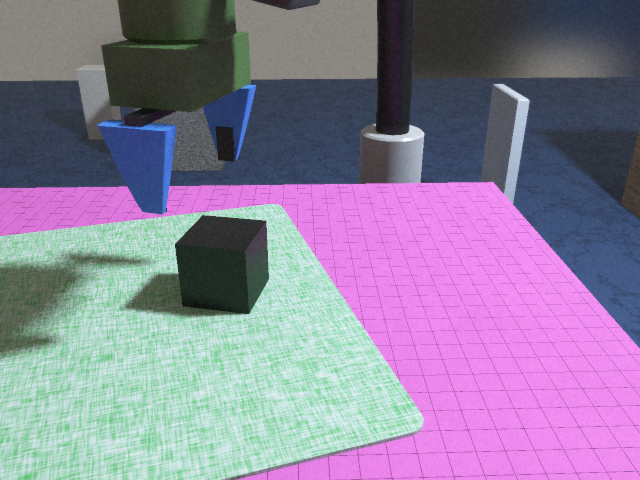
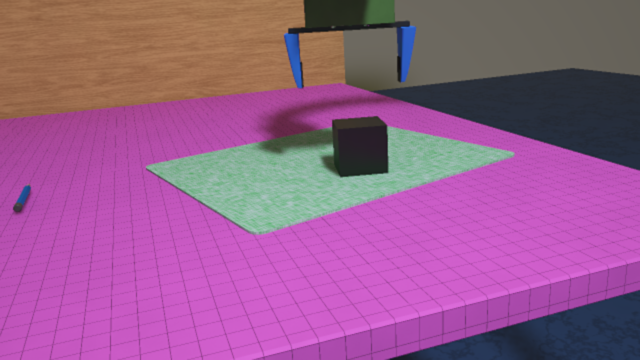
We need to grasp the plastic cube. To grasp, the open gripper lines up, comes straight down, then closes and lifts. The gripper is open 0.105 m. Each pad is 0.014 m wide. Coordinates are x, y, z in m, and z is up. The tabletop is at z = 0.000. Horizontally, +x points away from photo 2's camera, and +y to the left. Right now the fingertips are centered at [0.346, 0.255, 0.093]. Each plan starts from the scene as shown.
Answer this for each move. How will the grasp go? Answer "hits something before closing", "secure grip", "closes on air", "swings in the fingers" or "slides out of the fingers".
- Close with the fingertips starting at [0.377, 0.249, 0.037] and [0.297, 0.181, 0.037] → slides out of the fingers
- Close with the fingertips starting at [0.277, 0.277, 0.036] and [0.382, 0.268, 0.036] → secure grip
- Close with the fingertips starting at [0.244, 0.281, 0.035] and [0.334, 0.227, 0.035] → hits something before closing
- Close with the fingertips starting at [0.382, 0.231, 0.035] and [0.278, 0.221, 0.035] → secure grip
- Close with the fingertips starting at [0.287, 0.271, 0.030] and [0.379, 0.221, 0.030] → secure grip
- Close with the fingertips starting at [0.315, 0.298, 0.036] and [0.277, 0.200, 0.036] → slides out of the fingers
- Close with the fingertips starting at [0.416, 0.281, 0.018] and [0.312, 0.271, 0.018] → hits something before closing
